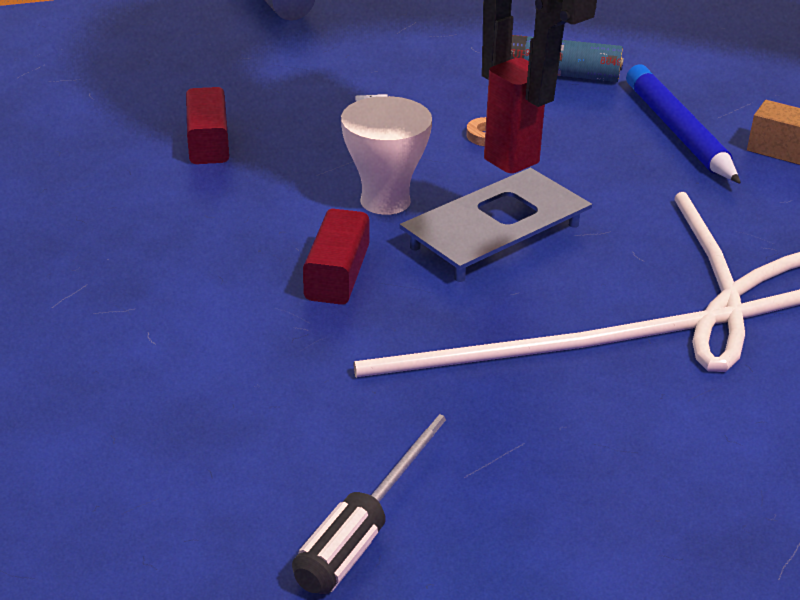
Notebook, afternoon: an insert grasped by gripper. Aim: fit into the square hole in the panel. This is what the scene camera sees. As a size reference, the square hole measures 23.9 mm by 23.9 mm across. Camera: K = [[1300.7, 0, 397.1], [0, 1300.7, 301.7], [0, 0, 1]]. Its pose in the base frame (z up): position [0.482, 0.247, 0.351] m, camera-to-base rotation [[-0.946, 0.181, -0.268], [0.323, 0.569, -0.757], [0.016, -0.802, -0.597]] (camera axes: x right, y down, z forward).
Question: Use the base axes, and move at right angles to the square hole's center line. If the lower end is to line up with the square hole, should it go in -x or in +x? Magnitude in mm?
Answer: 0 mm
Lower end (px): (511, 158)
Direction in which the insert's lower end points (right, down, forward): [-0.01, 0.80, 0.60]
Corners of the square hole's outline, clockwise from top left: (472, 205), (509, 189), (542, 210), (506, 226)
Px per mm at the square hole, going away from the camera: 1.1
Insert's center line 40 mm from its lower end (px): (517, 82)
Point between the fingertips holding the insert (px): (517, 88)
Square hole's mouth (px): (507, 207)
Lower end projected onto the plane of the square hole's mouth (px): (507, 207)
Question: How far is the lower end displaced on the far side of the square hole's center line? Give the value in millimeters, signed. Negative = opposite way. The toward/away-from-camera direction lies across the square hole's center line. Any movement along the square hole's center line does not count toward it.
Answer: 0
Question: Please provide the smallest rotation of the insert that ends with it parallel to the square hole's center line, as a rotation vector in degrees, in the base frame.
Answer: [0, 0, 0]
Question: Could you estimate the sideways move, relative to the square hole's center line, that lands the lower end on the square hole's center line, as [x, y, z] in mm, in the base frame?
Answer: [0.1, 0.0, 0.0]
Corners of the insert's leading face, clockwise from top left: (480, 156), (512, 143), (543, 161), (510, 175)
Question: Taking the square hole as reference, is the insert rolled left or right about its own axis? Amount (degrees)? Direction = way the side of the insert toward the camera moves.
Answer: 0.0°
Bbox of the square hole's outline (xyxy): [472, 189, 542, 226]
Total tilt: 0.2°
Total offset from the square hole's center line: 0 mm
